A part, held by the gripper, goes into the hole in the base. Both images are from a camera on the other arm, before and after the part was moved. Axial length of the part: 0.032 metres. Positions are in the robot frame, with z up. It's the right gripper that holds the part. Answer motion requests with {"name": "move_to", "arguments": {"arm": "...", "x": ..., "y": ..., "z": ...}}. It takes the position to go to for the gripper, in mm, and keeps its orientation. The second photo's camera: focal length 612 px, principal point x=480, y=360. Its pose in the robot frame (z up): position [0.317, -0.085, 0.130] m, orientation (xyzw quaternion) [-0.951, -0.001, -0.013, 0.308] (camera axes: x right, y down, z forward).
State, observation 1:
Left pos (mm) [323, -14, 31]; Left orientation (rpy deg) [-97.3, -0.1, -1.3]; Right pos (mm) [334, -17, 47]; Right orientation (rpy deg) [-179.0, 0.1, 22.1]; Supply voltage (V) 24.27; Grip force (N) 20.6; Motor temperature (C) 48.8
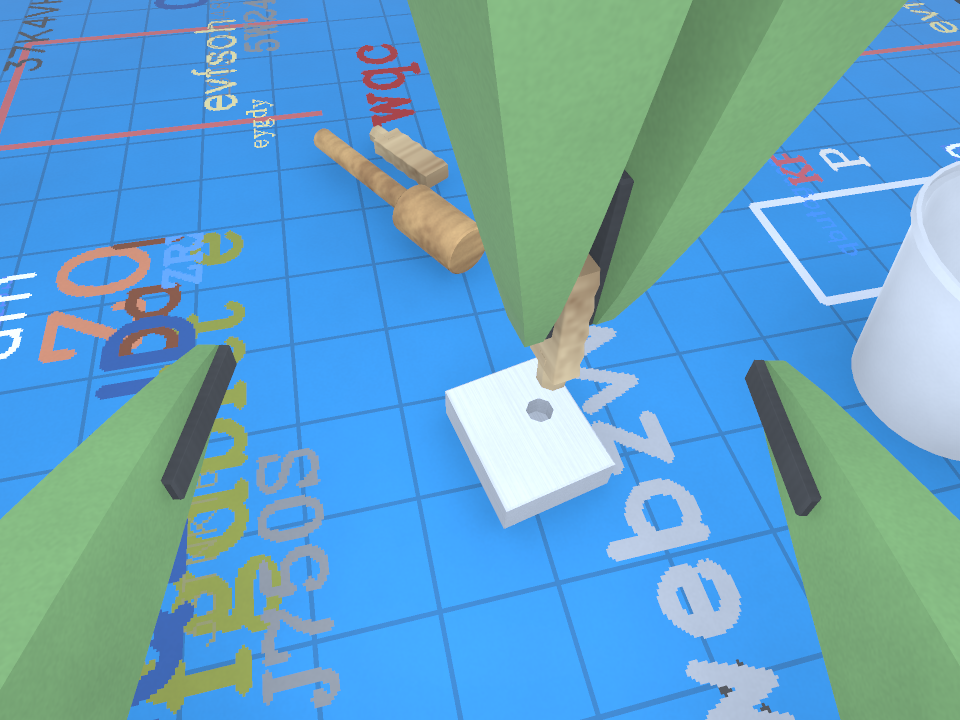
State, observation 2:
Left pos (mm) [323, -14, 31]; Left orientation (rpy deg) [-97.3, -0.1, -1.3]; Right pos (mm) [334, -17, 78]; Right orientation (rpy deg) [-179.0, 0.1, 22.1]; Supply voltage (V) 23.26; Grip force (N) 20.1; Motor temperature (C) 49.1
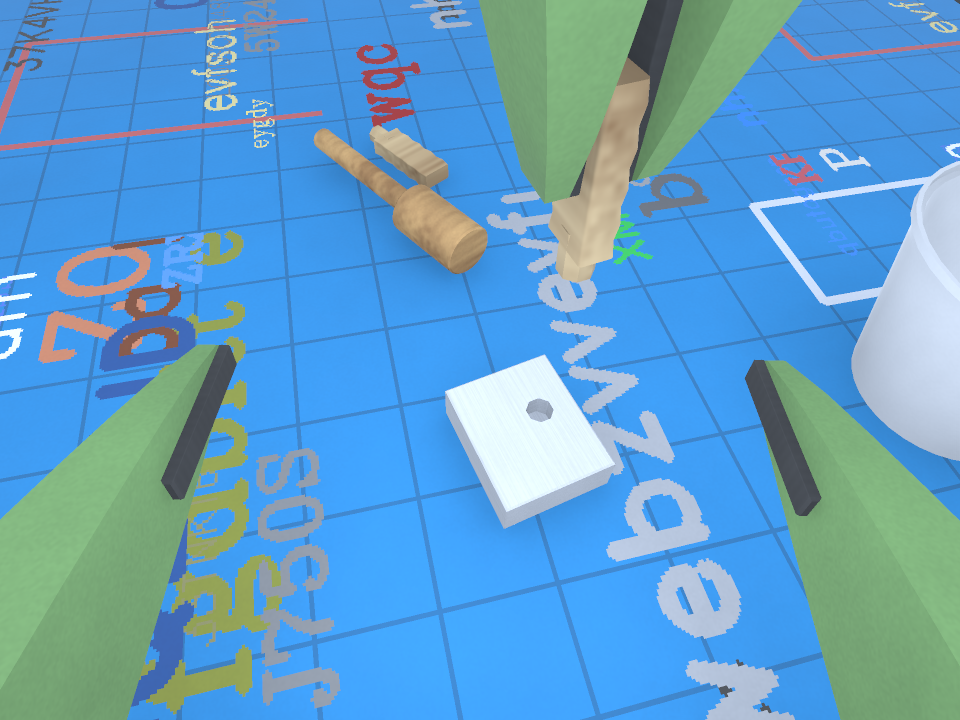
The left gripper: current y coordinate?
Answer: -14
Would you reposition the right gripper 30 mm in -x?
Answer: {"name": "move_to", "arguments": {"arm": "right", "x": 304, "y": -17, "z": 78}}
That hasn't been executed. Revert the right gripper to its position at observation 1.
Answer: {"name": "move_to", "arguments": {"arm": "right", "x": 334, "y": -17, "z": 47}}
